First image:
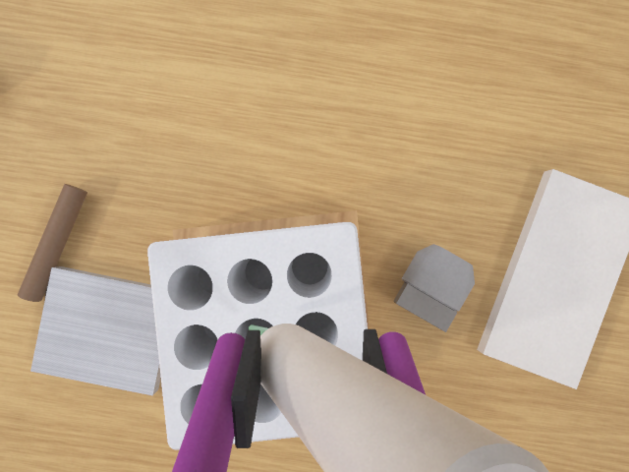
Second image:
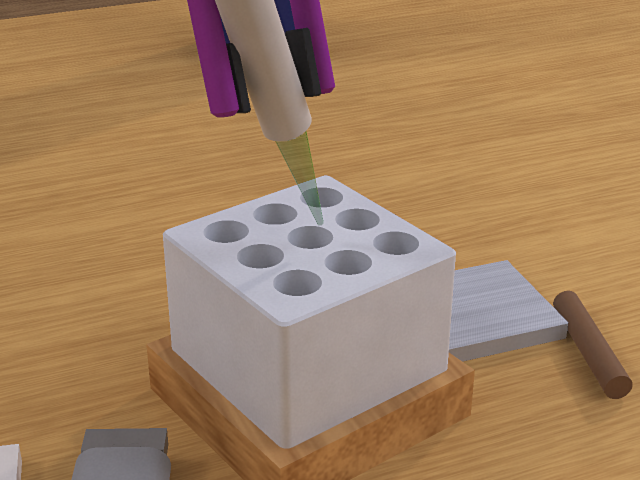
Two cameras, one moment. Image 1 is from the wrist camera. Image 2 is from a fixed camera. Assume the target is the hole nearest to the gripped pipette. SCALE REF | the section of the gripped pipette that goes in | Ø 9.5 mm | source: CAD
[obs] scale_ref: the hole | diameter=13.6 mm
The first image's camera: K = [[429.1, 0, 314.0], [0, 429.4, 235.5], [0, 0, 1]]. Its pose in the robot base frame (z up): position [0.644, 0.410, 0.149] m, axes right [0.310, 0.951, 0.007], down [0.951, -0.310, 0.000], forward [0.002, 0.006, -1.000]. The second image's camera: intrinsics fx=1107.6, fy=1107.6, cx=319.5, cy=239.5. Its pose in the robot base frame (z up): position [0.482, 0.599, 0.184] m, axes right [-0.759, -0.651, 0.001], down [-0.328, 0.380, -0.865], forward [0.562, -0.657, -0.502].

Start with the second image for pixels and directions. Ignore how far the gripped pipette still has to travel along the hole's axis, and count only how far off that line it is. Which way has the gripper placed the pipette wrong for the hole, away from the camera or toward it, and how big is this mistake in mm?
Toward the camera, 4.4 mm.

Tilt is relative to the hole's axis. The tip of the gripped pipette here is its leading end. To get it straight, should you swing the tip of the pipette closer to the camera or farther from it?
closer

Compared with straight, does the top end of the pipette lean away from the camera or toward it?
toward
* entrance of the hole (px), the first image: (256, 340)
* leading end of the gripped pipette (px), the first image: (251, 328)
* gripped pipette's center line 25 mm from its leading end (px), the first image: (272, 346)
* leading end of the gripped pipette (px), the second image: (320, 223)
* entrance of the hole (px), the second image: (310, 237)
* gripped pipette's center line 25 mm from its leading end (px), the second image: (297, 156)
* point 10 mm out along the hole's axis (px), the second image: (310, 207)
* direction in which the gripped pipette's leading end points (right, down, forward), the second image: [0.25, 0.72, 0.65]
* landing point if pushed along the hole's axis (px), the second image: (320, 244)
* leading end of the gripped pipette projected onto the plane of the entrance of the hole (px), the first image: (255, 323)

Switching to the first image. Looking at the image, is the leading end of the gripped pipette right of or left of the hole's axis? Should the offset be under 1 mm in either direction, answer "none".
none
